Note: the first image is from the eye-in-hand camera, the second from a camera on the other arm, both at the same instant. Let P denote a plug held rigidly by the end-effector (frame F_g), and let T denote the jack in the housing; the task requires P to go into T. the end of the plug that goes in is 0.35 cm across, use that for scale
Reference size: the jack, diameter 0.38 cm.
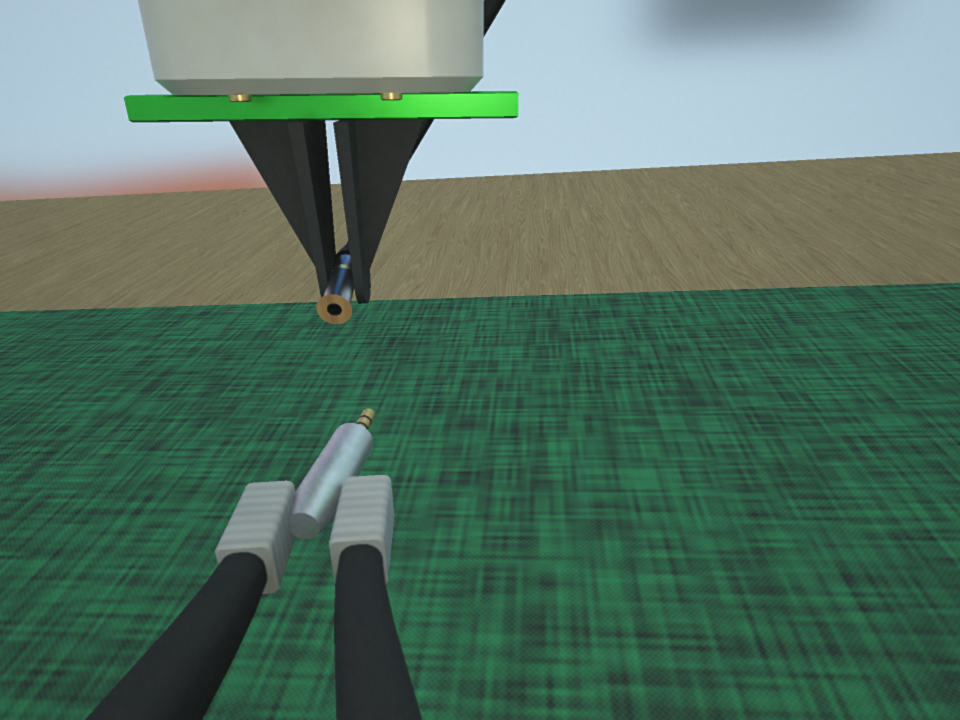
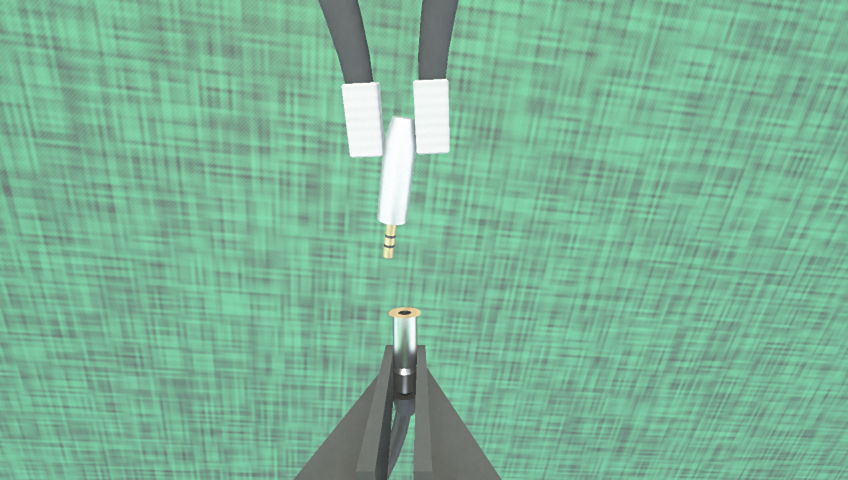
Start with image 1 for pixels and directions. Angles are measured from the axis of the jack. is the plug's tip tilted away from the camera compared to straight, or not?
yes

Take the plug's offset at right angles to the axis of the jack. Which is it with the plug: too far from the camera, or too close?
Too far from the camera, 22.6 mm.

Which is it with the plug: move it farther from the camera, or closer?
Move it closer to the camera, 22.6 mm.

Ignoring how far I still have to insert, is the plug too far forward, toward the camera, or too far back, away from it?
It's too far back.

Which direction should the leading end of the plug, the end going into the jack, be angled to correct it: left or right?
left

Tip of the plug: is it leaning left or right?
Right.

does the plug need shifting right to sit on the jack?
no

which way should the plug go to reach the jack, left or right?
left
